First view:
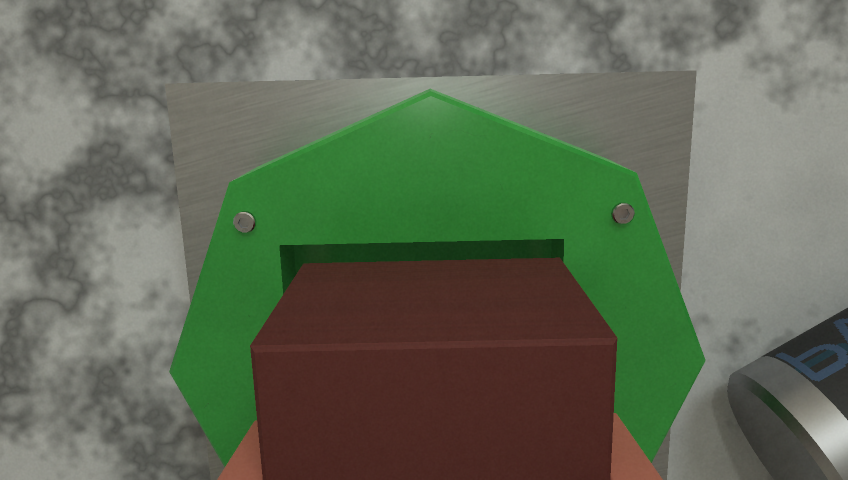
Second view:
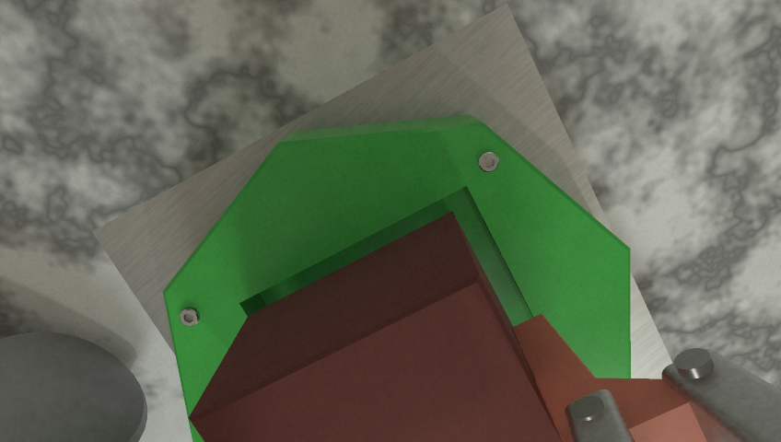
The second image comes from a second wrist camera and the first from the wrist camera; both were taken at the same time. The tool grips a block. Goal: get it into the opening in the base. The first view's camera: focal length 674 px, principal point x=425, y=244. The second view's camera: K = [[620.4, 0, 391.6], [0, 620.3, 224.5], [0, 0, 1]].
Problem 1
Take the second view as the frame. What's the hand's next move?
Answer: It's lined up and straight, so guide it straight in.
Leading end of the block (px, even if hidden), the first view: x=434, y=376
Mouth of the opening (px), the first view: x=424, y=373
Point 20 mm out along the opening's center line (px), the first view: x=424, y=417
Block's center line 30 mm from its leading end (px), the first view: x=435, y=450
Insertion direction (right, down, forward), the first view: [0.00, -0.25, 0.97]
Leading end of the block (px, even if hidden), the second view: x=402, y=357
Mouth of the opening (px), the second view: x=410, y=351
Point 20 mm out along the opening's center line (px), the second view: x=412, y=393
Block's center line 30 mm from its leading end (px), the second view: x=404, y=427
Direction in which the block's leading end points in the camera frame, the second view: [0.00, -0.25, 0.97]
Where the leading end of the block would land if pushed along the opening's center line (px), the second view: x=402, y=354
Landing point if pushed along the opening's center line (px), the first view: x=434, y=373
